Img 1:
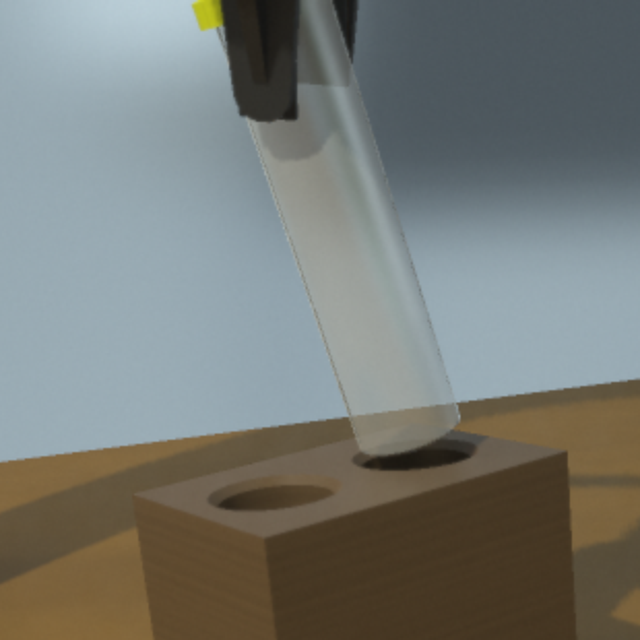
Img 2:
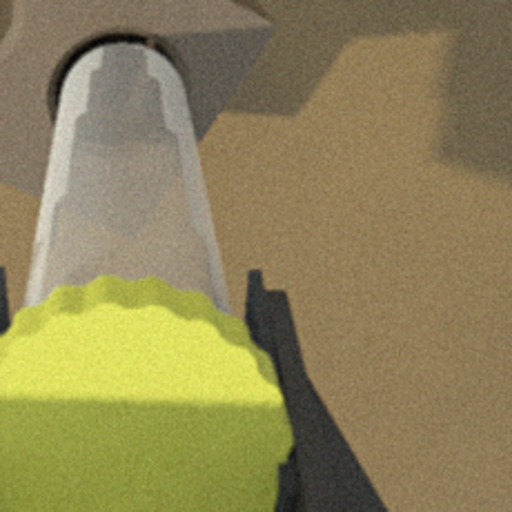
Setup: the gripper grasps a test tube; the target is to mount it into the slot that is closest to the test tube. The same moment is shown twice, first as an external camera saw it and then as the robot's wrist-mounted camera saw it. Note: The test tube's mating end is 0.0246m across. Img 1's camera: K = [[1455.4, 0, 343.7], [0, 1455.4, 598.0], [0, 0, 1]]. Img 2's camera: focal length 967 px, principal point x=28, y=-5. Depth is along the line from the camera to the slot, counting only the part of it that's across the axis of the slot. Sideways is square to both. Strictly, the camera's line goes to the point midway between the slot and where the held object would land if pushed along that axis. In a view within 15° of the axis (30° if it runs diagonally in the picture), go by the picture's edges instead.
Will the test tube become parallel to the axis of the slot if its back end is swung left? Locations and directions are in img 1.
No

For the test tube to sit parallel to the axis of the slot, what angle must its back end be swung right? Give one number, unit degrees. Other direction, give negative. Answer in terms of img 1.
13

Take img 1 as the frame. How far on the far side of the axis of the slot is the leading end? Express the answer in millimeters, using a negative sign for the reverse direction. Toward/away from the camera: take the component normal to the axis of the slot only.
0

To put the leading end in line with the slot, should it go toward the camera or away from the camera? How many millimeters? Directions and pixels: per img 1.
0 mm

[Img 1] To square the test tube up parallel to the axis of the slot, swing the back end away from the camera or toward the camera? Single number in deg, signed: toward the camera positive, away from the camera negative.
-7

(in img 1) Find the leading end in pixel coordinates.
x=410, y=435

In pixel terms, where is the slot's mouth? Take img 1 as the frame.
x=415, y=454

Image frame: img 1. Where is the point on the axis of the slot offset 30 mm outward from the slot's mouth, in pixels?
x=404, y=326

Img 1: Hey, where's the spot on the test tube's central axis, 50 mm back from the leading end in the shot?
x=344, y=230

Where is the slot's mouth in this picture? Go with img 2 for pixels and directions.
x=119, y=94

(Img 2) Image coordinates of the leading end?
x=123, y=101

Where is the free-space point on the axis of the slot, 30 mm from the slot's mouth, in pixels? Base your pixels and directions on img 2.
x=152, y=171

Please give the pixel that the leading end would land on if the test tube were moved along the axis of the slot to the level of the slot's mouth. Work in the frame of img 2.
x=119, y=91

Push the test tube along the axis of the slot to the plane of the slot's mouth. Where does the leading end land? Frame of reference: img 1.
x=412, y=454
